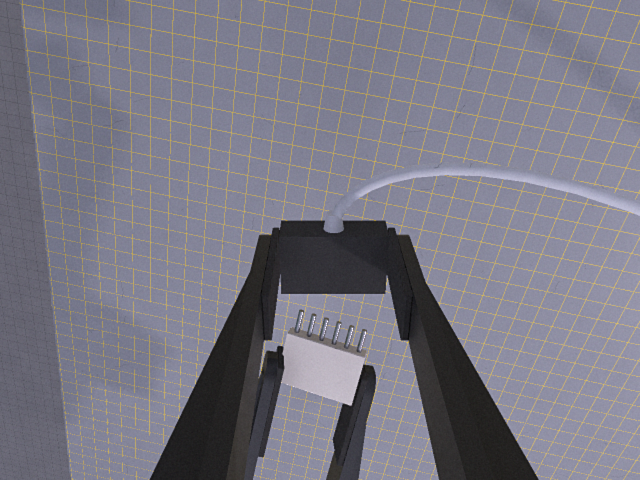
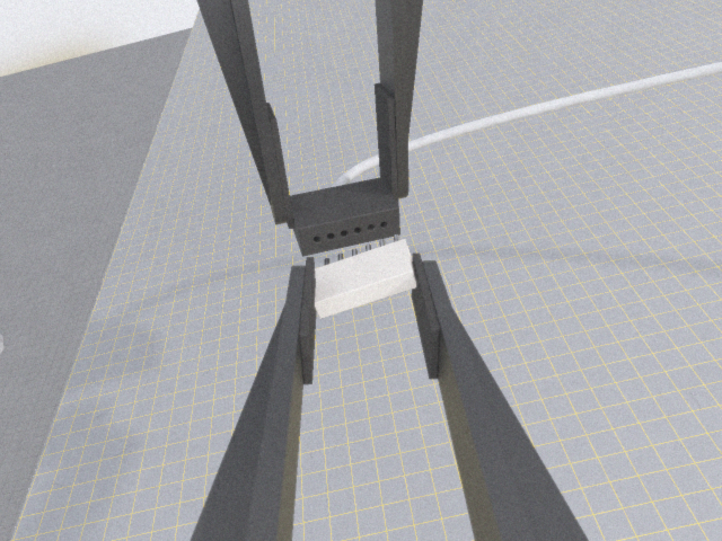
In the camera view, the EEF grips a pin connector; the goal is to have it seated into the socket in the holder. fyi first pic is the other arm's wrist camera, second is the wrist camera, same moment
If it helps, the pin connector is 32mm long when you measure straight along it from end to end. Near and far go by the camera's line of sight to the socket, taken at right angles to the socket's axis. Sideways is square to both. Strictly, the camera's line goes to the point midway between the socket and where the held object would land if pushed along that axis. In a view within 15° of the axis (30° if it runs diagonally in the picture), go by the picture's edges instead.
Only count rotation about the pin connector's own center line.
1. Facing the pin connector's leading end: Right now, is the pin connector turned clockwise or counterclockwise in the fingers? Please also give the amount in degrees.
clockwise, 18°

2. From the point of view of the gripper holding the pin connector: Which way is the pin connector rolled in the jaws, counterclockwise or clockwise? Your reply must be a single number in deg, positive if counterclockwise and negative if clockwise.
+18

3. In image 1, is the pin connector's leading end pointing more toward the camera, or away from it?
toward

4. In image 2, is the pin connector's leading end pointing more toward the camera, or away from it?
away
